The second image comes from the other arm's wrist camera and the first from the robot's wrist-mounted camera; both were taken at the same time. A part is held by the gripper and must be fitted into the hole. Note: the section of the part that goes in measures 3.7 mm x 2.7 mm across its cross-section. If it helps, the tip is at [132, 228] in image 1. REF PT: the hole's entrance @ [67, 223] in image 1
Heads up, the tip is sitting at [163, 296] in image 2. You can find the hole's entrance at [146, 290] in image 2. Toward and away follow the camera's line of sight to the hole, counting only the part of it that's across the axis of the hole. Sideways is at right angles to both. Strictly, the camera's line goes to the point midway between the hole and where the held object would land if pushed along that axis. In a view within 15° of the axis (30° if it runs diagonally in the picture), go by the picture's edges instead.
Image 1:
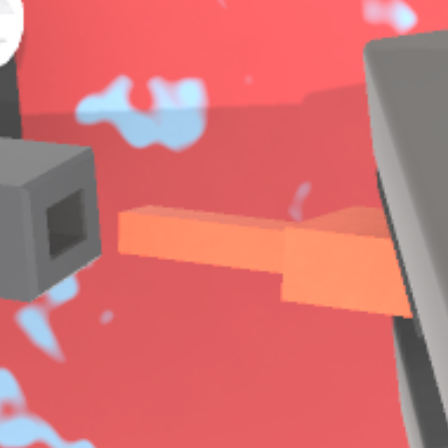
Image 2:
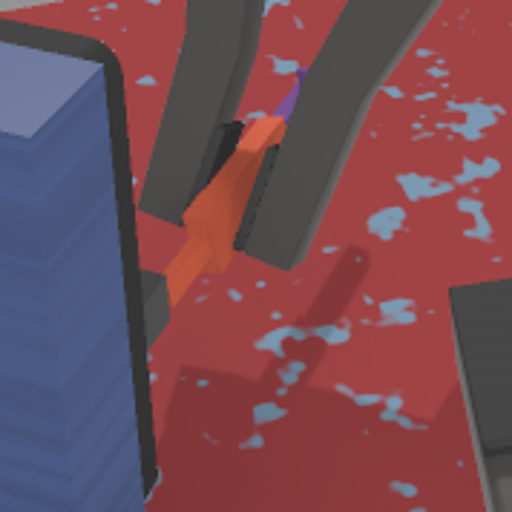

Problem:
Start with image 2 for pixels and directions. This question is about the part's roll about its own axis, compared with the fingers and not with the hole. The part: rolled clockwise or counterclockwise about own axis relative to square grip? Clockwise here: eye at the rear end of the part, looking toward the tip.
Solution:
clockwise

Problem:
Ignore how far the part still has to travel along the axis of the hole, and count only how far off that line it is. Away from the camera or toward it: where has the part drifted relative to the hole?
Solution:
Away from it

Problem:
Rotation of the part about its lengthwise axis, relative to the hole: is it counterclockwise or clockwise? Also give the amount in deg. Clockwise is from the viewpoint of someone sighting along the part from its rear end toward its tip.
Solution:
11 degrees clockwise

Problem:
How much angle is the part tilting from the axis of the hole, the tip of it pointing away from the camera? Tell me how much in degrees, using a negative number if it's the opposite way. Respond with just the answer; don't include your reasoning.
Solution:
0

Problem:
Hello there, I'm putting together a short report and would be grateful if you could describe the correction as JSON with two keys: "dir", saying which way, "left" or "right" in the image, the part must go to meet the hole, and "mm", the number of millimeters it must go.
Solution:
{"dir": "left", "mm": 2.6}

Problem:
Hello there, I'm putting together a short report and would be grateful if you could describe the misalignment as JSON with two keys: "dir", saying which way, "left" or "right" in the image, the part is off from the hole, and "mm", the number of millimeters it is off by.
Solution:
{"dir": "right", "mm": 2.6}
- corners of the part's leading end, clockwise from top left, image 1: [118, 211], [146, 204], [145, 244], [117, 252]
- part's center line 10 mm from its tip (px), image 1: [271, 245]
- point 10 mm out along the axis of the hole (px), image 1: [206, 240]
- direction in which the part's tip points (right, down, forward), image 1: [-0.93, -0.12, 0.36]
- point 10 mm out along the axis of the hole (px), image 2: [177, 250]
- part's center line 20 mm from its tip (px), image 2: [220, 220]
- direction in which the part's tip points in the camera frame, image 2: [-0.35, 0.44, -0.83]
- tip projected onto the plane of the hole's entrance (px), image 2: [154, 308]
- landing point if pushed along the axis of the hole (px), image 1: [93, 223]
